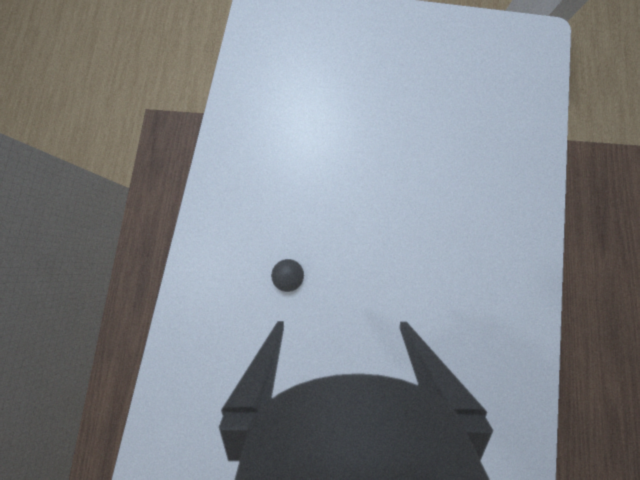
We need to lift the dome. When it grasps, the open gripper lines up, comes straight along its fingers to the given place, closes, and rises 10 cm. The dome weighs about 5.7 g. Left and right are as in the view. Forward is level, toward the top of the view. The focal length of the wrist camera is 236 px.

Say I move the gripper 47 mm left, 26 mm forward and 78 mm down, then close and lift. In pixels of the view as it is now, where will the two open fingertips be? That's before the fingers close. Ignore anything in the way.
[249, 277] and [322, 277]

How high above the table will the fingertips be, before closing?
13 mm

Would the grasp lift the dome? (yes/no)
no

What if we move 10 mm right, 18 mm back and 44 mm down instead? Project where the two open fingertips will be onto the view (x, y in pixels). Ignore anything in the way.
[305, 336] and [395, 336]

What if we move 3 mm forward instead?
[284, 318] and [399, 318]

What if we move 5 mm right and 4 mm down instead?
[292, 323] and [405, 323]

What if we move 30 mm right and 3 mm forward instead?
[332, 320] and [449, 320]

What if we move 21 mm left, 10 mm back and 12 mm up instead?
[242, 347] and [368, 348]

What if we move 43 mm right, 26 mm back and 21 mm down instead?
[351, 357] and [455, 358]

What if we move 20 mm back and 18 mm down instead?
[288, 349] and [392, 349]

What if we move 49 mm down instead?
[294, 311] and [380, 311]
